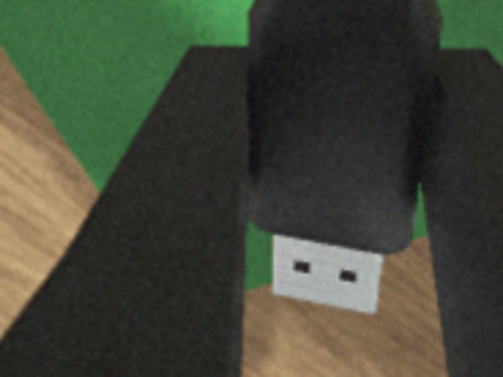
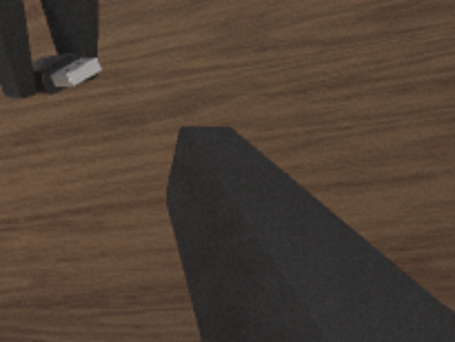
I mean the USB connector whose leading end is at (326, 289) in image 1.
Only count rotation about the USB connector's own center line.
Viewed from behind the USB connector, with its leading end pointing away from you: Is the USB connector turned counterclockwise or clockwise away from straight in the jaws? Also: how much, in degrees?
clockwise, 13°

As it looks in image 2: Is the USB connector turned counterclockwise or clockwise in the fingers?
counterclockwise

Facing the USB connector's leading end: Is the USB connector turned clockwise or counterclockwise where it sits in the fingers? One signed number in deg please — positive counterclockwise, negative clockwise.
13

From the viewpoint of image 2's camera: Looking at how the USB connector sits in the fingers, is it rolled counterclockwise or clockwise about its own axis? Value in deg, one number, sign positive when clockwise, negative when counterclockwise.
-13
